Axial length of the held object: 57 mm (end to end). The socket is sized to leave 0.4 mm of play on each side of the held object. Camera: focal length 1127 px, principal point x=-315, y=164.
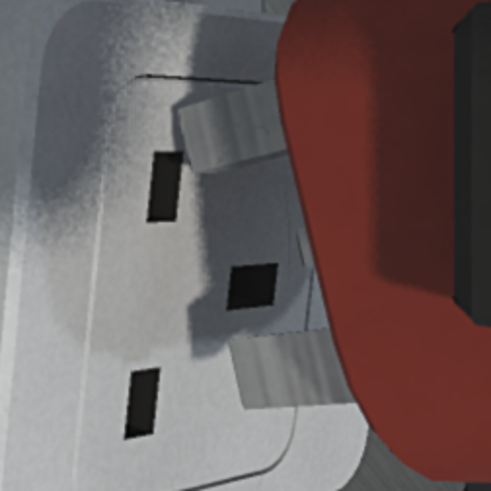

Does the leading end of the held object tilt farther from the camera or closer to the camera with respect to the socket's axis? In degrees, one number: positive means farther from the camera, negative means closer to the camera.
+4
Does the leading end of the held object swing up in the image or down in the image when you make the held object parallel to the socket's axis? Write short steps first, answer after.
Leading end at x=276, y=251
10 mm back along its center line: x=380, y=232
If it were straight, that would be at x=382, y=271
The difference has a component of 37.4 px up in the image
At about 10.95 px/mm, that's 37.4 / 10.95 = 3.4 mm
Its back end leans asin(3.4 / 10) = 20° that way, so its leading end points down in the image
Answer: up
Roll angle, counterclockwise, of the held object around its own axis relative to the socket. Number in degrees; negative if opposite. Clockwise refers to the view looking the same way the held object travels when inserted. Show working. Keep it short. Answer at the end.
Across its leading end, its midline runs from x=244, y=113 to x=310, y=396
Matched to the socket, that would run from x=244, y=113 to x=310, y=396
So it's rolled about 0°
Answer: 0
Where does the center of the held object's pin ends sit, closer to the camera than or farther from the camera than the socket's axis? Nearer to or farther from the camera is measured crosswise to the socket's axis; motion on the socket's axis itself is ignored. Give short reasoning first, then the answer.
Leading end at x=276, y=251, socket at x=210, y=290
Gap along the axis ≈ 6.6 mm
Pushed straight in, it lands at x=215, y=239
Its miss has a component of 6.6 px closer to the camera
Scale that way ≈ 5.64 px/mm
Offset = 6.6 / 5.64 = 1.2 mm
Answer: closer
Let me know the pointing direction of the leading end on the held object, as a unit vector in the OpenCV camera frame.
[-0.51, 0.23, 0.83]
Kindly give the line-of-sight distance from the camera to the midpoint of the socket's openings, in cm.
13.0 cm
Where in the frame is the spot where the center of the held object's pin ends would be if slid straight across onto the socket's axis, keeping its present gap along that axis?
x=271, y=304
